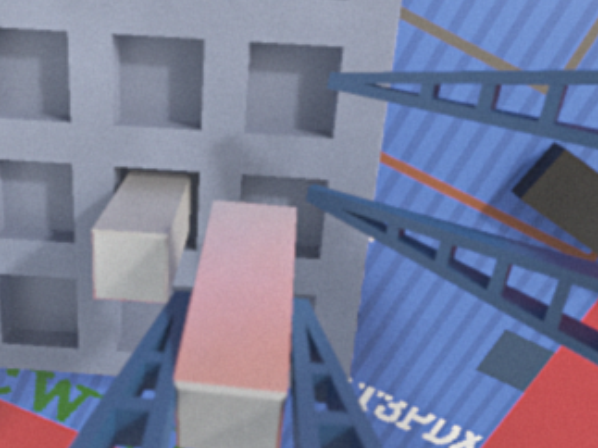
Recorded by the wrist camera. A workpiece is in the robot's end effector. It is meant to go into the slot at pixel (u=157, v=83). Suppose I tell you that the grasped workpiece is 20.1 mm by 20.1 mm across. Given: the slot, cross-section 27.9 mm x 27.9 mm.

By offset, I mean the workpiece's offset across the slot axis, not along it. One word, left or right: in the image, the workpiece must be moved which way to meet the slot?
left
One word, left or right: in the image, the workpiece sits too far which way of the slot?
right
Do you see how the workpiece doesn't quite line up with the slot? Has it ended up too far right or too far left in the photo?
It's ended up too far right.
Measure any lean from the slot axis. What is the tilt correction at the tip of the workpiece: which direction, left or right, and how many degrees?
Left, 4°
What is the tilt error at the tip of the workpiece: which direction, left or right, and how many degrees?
Right, 4°
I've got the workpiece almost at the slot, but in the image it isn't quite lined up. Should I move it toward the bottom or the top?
top
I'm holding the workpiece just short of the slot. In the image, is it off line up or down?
down
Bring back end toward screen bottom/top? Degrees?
Toward screen top, 17°
